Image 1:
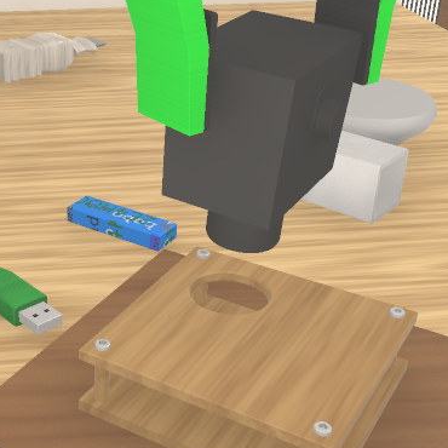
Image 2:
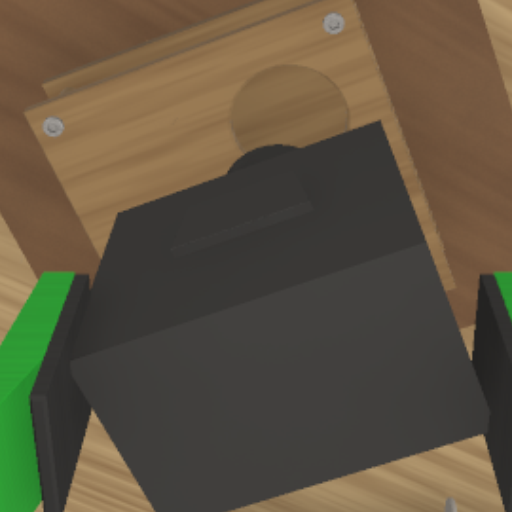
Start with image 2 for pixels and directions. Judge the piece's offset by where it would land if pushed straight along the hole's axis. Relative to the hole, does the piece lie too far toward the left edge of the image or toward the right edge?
It lies too far toward the left edge.
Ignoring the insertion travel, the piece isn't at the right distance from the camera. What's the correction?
Bring it closer to the camera.
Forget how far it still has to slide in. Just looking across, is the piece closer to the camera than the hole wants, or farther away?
farther away
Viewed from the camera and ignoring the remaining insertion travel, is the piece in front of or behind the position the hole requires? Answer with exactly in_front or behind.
behind
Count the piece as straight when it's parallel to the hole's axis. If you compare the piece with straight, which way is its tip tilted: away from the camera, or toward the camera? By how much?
Toward the camera, 2.6 degrees
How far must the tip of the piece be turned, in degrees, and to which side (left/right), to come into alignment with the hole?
1.5 degrees, right
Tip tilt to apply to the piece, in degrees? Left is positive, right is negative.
-1.5°
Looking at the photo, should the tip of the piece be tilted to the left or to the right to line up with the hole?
To the right.
